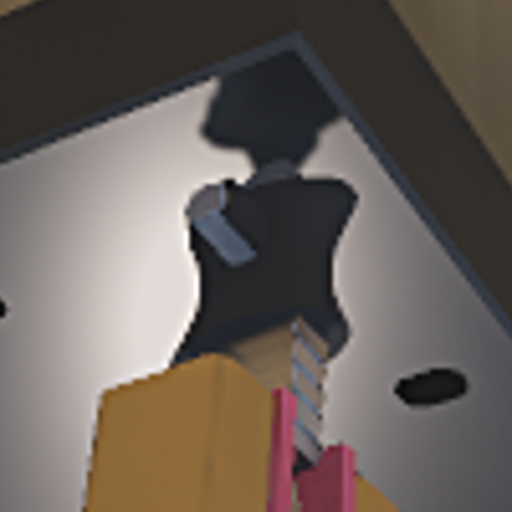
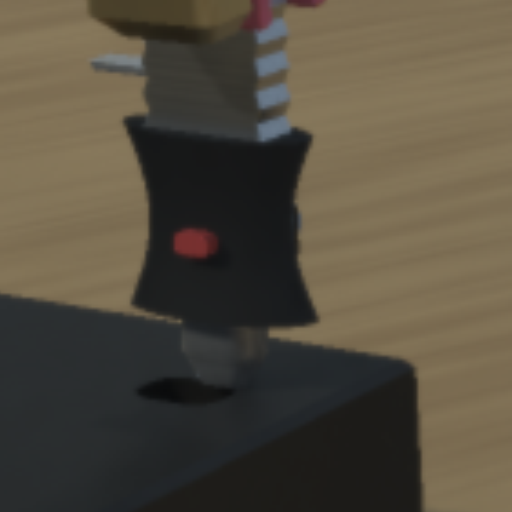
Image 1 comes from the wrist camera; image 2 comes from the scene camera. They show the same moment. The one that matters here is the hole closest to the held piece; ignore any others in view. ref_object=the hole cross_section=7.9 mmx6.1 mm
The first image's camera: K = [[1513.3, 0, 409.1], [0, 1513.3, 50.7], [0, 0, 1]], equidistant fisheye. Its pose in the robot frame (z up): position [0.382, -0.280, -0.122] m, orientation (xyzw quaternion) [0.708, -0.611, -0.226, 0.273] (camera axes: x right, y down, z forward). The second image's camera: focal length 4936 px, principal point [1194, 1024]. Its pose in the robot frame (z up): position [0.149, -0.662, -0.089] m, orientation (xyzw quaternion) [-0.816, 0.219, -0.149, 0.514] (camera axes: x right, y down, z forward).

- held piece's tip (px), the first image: [276, 174]
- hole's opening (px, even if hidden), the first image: [273, 199]
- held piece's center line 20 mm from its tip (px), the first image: [258, 341]
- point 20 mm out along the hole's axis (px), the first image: [262, 372]
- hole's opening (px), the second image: [185, 391]
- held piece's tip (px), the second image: [226, 381]
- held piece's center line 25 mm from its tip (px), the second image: [216, 81]
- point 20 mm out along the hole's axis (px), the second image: [168, 154]
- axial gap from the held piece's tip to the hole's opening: 0.2 mm
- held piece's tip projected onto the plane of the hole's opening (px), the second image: [227, 384]
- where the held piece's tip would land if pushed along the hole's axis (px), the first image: [276, 173]
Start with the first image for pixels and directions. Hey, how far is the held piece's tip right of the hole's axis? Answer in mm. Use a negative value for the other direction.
0.1
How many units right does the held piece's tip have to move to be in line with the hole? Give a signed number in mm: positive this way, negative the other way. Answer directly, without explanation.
-0.1
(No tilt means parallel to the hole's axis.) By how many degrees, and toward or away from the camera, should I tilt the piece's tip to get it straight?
2.6 degrees, toward the camera.
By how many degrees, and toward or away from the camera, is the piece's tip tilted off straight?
2.6 degrees, away from the camera.
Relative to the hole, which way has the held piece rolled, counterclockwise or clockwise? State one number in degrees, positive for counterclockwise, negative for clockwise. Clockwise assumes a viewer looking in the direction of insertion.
3.0
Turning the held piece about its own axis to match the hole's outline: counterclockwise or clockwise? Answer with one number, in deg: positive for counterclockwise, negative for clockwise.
-3.0
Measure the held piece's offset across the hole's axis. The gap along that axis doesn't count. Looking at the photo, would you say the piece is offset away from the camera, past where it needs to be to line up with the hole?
No
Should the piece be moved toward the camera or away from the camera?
away from the camera
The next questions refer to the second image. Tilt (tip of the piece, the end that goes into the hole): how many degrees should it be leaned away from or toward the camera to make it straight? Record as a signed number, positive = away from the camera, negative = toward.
2.5°
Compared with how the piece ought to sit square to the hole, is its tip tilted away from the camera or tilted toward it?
Toward it
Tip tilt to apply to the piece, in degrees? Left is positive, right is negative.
-1.8°
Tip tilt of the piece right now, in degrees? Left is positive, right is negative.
+1.8°
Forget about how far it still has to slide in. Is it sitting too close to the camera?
No
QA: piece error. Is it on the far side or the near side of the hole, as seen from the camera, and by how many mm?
Far side, 1.2 mm
